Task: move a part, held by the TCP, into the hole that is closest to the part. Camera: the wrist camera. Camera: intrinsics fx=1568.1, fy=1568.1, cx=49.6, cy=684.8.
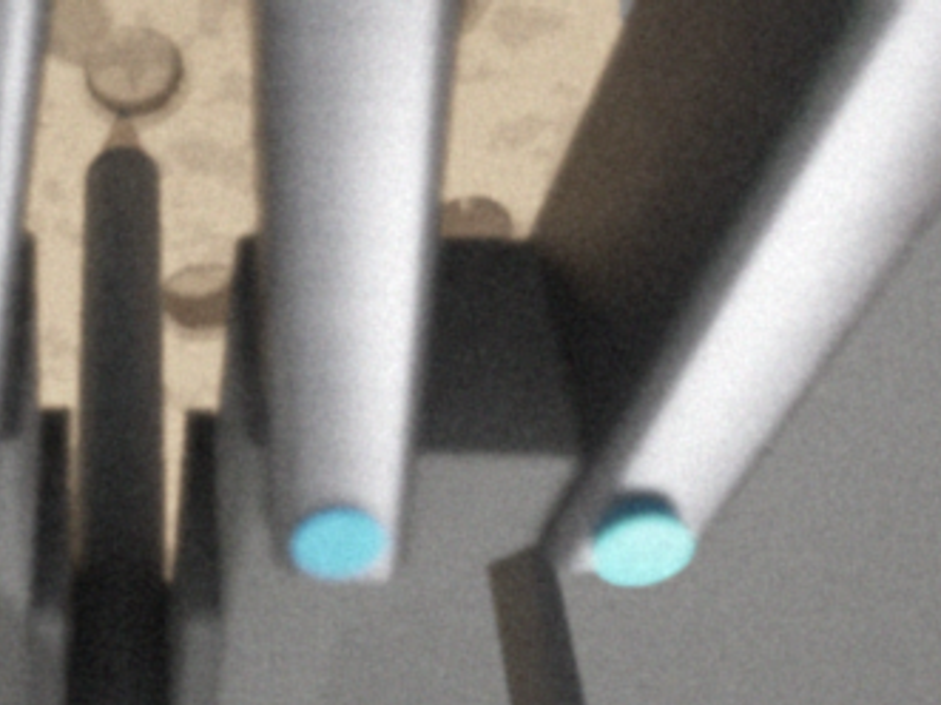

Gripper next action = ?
Move the part 1.0 mm right and 2.8 mm towards the camera. Then slide it straight in.
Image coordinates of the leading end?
x=122, y=112
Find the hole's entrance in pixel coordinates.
x=133, y=77
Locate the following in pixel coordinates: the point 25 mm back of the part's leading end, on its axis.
x=121, y=283
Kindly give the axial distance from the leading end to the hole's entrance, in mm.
1.2
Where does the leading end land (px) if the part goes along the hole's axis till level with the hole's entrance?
x=123, y=104
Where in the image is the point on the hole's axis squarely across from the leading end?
x=133, y=85
